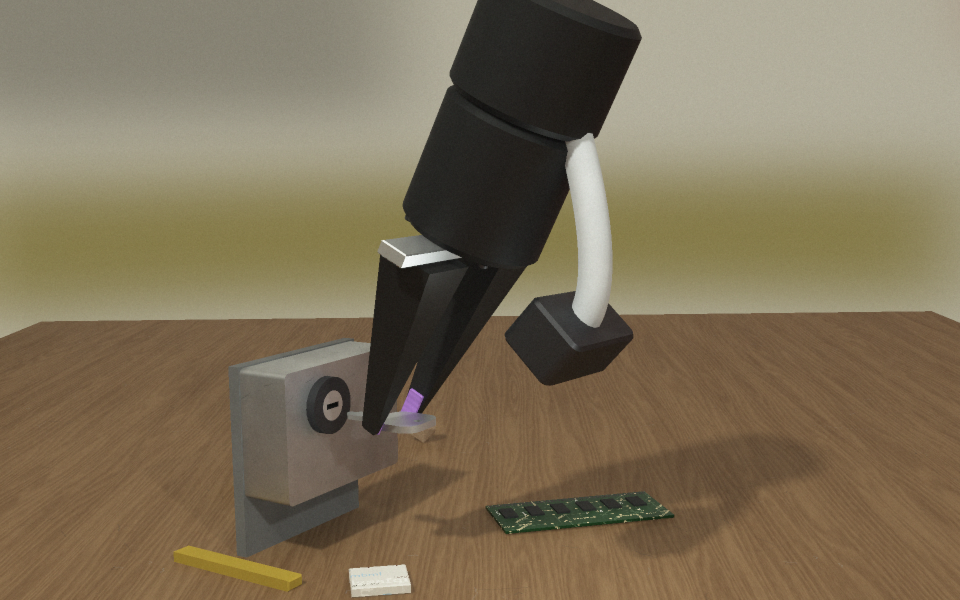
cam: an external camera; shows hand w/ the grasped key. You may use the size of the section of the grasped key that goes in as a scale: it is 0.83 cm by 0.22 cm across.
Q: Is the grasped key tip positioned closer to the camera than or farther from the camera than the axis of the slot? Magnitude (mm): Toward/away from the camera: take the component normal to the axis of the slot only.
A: 2 mm farther

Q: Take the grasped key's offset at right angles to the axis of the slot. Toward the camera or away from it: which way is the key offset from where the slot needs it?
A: Away

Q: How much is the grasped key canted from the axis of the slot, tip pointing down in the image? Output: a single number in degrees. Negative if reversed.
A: 0

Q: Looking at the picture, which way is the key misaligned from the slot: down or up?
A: Down

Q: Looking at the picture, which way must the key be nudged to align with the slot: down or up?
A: Up
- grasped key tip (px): [348, 414]
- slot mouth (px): [332, 405]
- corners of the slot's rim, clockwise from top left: [326, 404], [338, 401], [338, 406], [327, 410]
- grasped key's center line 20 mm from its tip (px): [383, 419]
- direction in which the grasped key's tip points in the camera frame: [-0.85, -0.06, 0.53]
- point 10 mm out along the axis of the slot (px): [349, 407]
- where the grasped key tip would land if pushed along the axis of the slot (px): [335, 412]
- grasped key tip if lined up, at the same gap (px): [346, 407]
